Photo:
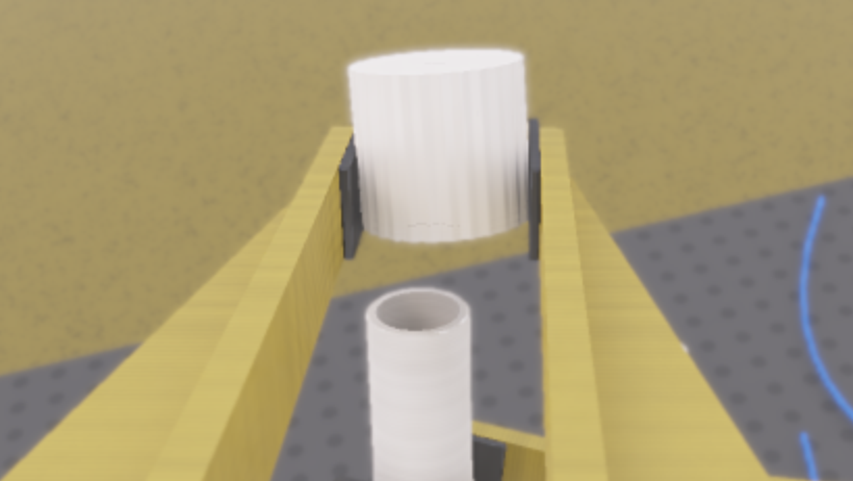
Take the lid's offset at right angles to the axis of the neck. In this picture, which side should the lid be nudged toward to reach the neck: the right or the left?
It should be nudged toward the left.
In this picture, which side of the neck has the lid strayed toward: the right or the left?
It has strayed toward the right.
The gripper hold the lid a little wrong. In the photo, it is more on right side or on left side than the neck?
Right side
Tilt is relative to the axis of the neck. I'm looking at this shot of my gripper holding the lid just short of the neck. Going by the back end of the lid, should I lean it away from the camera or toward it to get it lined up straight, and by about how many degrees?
Toward the camera, 8°
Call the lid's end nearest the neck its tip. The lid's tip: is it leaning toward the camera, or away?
toward
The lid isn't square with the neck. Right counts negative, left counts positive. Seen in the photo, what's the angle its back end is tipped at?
3°
